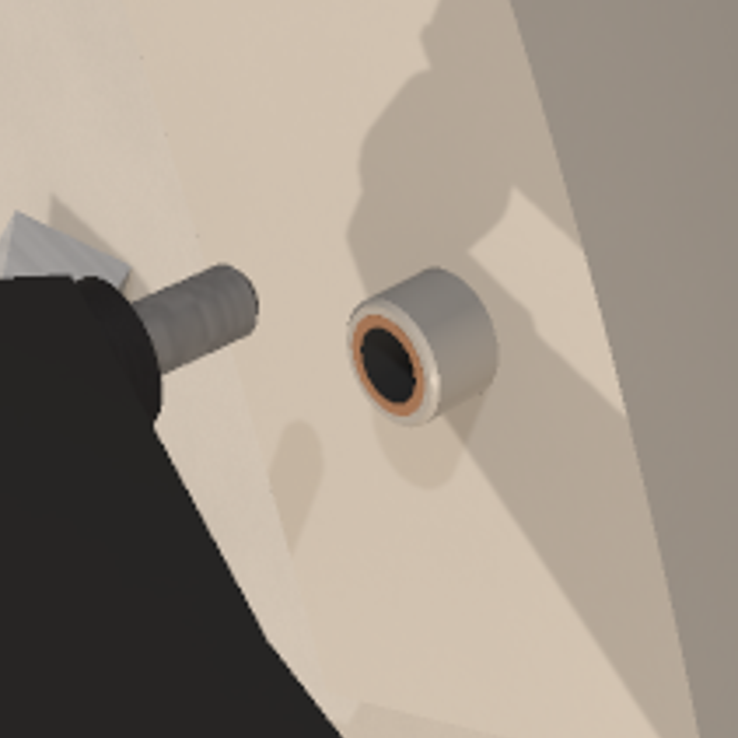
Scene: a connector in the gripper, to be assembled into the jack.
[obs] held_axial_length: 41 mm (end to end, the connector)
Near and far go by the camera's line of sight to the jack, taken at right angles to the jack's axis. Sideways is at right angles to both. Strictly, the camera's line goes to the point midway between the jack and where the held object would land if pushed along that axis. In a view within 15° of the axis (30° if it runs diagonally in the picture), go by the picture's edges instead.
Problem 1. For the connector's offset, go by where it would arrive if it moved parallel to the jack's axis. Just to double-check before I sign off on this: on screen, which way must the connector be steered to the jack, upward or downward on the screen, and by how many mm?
Downward, 9.1 mm
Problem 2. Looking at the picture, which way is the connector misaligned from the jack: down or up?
Up
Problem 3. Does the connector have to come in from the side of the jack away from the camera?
Yes
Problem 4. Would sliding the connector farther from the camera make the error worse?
Yes
